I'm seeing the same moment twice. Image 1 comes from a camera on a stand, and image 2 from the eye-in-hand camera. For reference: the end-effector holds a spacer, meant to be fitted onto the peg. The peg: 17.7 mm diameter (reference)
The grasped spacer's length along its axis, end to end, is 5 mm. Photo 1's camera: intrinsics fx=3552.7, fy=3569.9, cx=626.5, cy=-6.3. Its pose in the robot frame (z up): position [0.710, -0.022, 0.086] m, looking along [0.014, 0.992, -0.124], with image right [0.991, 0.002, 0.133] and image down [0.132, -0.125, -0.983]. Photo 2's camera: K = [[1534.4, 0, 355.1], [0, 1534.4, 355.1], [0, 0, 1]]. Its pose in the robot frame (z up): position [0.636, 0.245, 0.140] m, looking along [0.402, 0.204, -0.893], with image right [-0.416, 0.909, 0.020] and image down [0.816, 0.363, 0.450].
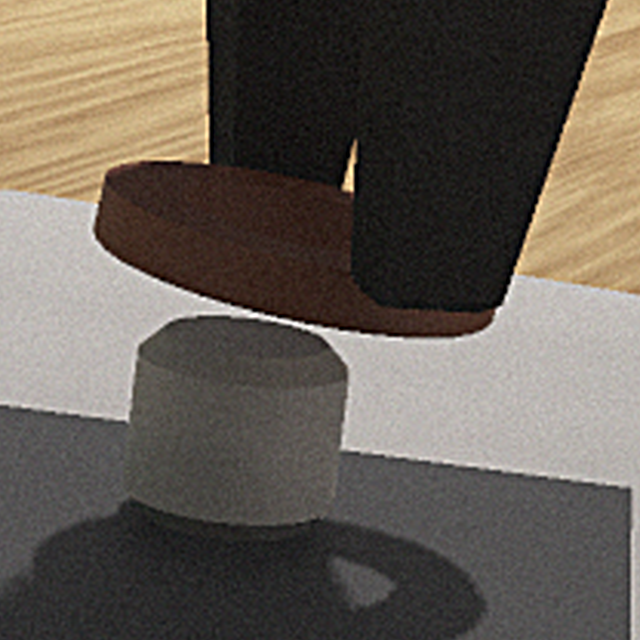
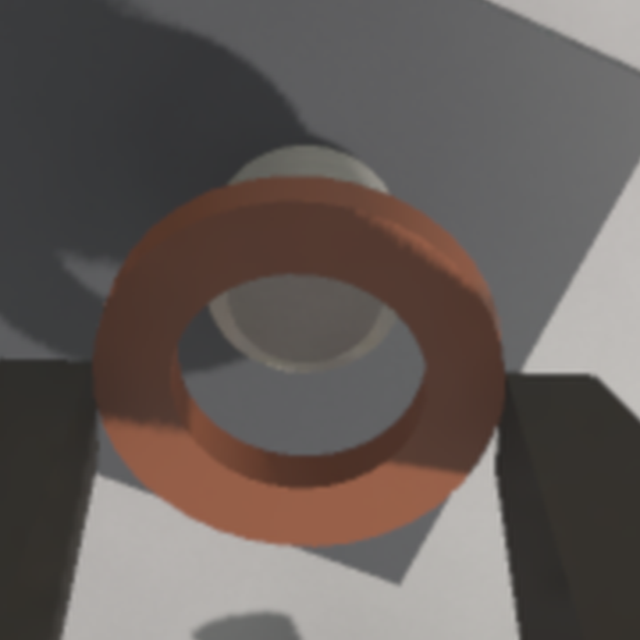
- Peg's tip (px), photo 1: (247, 336)
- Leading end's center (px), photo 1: (293, 275)
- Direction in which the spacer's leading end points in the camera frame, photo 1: [-0.24, 0.96, 0.11]
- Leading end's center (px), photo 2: (301, 354)
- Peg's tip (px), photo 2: (305, 293)
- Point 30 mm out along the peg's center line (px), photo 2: (301, 471)
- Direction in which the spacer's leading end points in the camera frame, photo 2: [0.02, -0.54, 0.84]
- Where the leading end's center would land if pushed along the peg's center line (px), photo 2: (302, 327)
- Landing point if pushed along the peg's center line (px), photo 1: (285, 338)
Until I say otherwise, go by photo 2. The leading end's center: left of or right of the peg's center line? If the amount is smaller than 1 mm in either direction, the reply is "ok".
ok
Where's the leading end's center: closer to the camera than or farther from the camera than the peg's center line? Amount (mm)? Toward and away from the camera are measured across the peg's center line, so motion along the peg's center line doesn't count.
Farther, 3.3 mm
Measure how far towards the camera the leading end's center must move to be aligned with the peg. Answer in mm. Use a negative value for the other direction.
3.3
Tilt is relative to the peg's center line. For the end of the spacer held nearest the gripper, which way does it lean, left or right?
left
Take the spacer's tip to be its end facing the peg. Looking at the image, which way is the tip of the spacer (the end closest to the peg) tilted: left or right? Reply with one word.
right
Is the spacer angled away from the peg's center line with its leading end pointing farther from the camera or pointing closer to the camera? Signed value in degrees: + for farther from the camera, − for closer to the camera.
-5.8
